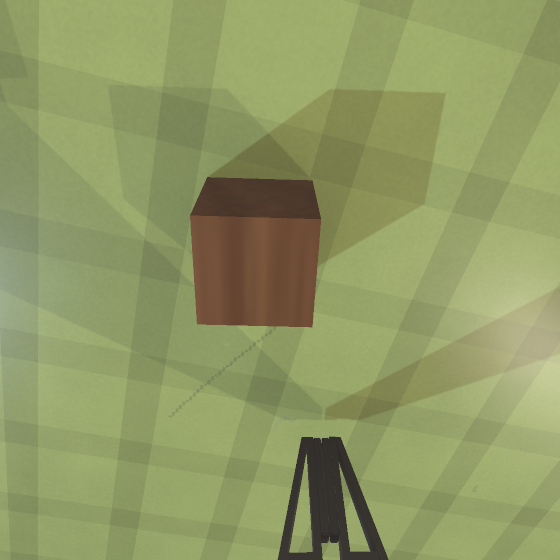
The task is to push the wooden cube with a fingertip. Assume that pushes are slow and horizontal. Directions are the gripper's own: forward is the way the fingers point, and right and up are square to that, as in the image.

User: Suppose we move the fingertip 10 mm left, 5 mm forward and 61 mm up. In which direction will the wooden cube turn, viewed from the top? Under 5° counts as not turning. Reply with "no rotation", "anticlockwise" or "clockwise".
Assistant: anticlockwise
